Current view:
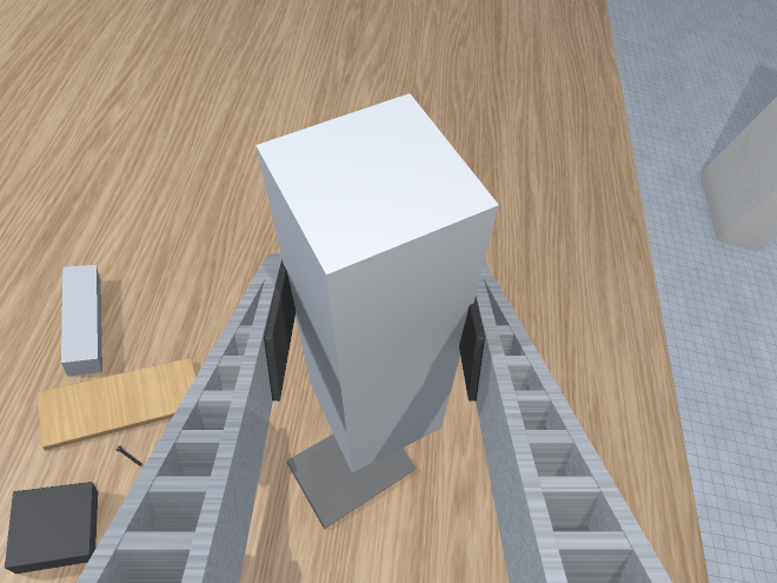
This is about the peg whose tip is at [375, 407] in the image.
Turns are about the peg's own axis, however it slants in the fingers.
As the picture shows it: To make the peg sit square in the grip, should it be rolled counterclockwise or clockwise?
clockwise
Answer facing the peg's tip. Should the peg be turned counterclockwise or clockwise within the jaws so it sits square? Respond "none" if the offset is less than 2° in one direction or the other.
counterclockwise
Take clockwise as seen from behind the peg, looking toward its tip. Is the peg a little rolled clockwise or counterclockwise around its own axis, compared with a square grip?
counterclockwise
